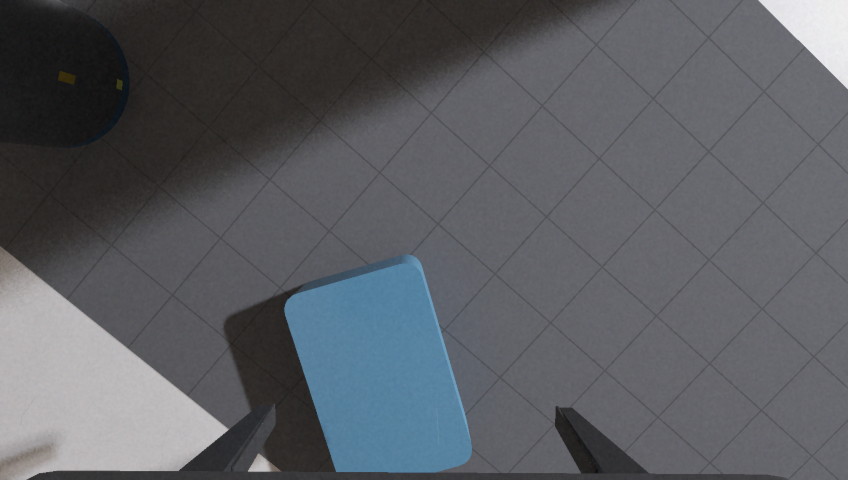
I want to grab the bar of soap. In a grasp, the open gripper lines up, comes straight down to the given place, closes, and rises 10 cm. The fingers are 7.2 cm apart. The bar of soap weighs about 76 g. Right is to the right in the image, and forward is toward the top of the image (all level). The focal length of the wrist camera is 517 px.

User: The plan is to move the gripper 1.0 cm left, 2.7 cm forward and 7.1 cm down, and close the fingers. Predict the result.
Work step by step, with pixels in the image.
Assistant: Open fingertips: (298, 265) and (484, 267)
Their height above the table: 0.8 cm
Way in: clear.
The fingers overlap it by 1.6 cm from their tips.
They only catch its edge, so the first finger pushes it aside.
Answer: A finger catches its edge, and pushes it aside.
